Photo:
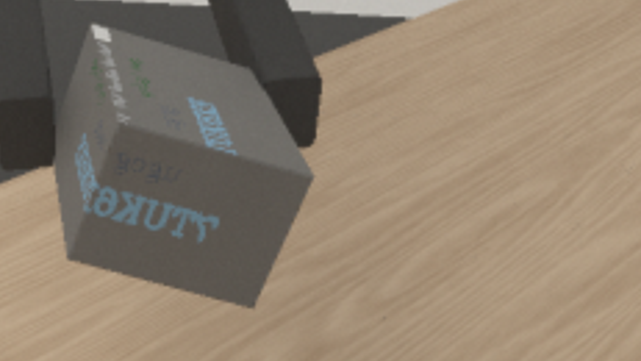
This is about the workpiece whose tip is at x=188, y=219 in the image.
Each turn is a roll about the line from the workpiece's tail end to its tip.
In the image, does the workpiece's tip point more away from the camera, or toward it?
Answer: Toward
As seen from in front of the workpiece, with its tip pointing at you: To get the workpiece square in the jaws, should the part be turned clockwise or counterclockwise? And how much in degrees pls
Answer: 21 deg counterclockwise
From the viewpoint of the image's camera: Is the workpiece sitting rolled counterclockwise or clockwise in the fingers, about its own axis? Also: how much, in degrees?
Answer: 21 deg clockwise
